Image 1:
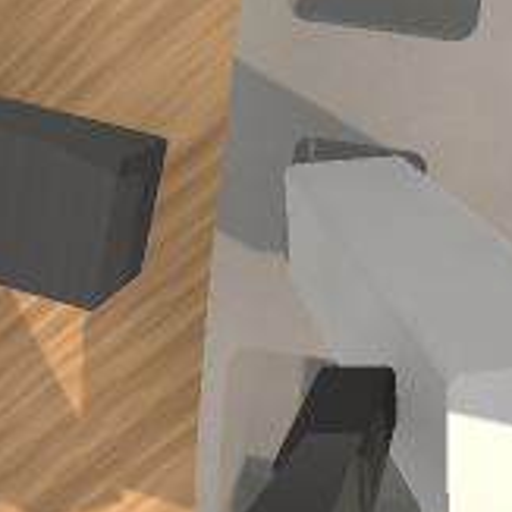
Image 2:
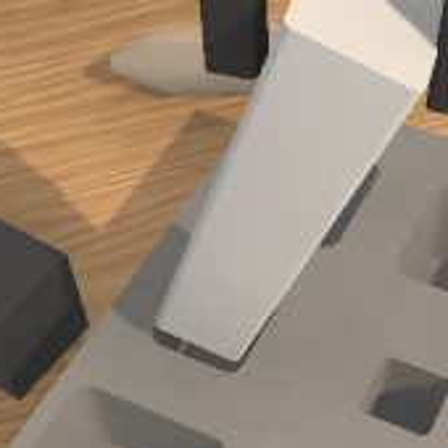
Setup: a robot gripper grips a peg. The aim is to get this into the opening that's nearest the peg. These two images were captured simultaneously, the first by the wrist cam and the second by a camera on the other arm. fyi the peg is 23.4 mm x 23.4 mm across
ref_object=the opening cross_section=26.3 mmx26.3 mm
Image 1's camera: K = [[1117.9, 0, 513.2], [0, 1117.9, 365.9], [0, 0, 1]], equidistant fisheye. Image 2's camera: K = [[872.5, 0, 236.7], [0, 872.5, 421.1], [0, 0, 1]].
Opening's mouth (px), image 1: (353, 210)
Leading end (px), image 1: (347, 219)
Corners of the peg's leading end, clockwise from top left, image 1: (284, 165), (405, 155), (407, 271), (290, 284)
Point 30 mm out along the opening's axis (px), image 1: (328, 243)
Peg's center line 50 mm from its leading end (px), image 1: (419, 305)
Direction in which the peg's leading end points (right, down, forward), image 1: [-0.35, -0.38, 0.86]
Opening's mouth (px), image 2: (214, 320)
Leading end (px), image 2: (211, 307)
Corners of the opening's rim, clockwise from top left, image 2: (194, 270), (280, 302), (235, 376), (146, 339)
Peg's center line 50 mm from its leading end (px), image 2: (270, 198)
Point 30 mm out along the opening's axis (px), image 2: (206, 242)
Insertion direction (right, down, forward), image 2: [0.04, 0.51, 0.86]
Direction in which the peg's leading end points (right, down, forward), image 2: [-0.27, 0.33, 0.90]
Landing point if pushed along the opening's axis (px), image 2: (212, 322)
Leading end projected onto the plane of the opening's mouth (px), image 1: (352, 213)

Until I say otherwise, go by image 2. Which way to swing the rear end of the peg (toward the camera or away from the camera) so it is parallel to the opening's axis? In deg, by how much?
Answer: Away, 13 degrees

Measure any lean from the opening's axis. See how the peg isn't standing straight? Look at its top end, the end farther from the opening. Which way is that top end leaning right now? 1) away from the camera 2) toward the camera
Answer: 2

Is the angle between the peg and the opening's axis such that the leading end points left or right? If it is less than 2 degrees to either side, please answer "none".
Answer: Left

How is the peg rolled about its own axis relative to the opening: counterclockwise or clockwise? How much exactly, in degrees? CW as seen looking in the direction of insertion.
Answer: Counterclockwise, 9 degrees

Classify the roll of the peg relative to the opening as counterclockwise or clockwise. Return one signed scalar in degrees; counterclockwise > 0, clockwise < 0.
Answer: +9

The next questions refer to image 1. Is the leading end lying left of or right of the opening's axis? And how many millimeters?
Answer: Left, 0.2 mm
